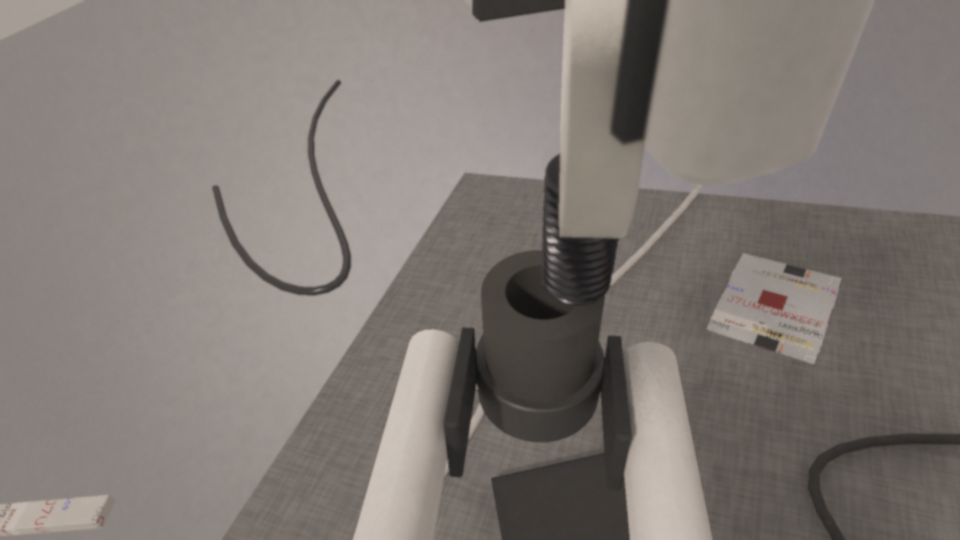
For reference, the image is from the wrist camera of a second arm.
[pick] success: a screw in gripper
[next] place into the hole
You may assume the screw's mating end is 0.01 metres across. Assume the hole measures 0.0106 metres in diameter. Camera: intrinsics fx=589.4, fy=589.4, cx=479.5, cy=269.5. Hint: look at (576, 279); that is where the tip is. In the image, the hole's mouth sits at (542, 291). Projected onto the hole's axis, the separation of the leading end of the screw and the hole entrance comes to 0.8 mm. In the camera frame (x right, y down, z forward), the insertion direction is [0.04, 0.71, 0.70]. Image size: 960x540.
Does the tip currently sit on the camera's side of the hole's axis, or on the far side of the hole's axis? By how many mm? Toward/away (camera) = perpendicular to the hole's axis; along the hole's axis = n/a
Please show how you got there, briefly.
Tip at (576, 279), hole at (542, 291)
Gap along the axis ≈ 0.8 mm
Pushed straight in, it lands at (575, 284)
Its miss has a component of 10.1 px away from the camera
Scale that way ≈ 5.09 px/mm
Offset = 10.1 / 5.09 = 2.0 mm
Answer: far side, 2.0 mm

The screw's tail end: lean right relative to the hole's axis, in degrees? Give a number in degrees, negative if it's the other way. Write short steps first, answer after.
Tip at (576, 279)
30 mm back along its center line: (593, 90)
If it were straight, that would be at (596, 81)
The difference has a component of 2.5 px left
At about 9.7 px/mm, that's 2.5 / 9.7 = 0.3 mm
Its tail end leans asin(0.3 / 30) = 1° that way, so its tip points right
Answer: -1

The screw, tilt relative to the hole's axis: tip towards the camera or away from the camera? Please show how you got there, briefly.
If it were straight, the screw would be seen about 45° from end-on
It's seen about 41° from end-on
Its tail end leans 45 - 41 = 4° towards the camera, so its tip points away from the camera
Answer: away

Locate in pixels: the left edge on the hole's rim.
(505, 288)

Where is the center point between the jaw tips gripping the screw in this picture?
(588, 59)

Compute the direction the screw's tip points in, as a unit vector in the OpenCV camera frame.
[0.06, 0.67, 0.74]

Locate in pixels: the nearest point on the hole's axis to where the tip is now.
(542, 287)
